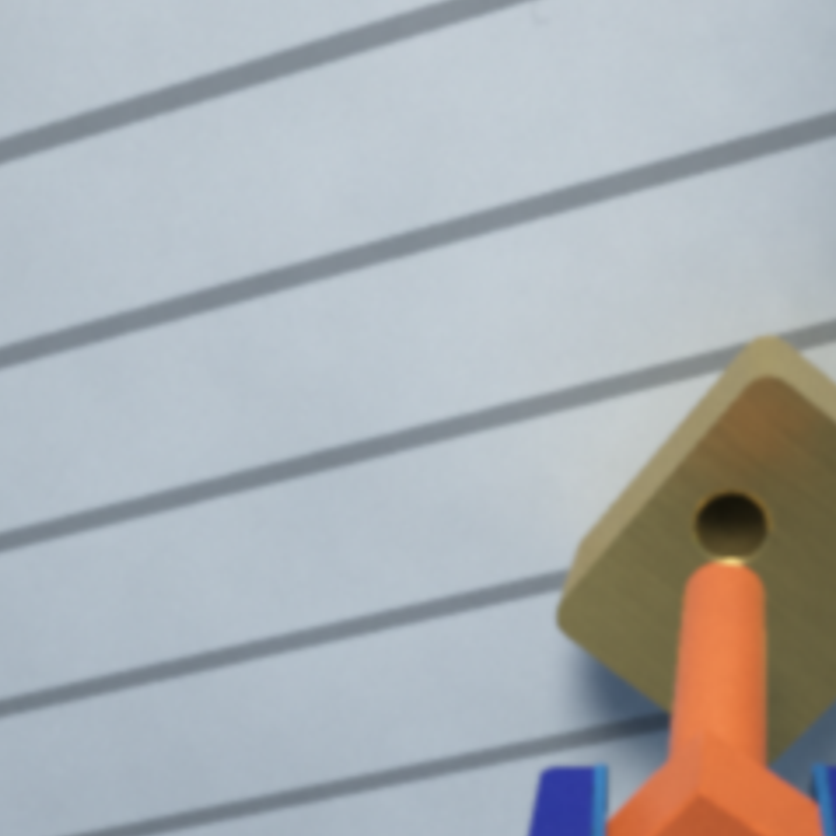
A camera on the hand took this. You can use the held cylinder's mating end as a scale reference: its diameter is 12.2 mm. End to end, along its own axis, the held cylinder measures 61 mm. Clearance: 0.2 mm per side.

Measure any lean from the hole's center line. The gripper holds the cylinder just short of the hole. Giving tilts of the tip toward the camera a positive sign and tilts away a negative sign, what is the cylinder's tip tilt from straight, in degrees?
+6°
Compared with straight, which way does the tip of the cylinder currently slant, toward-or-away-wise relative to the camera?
Toward the camera
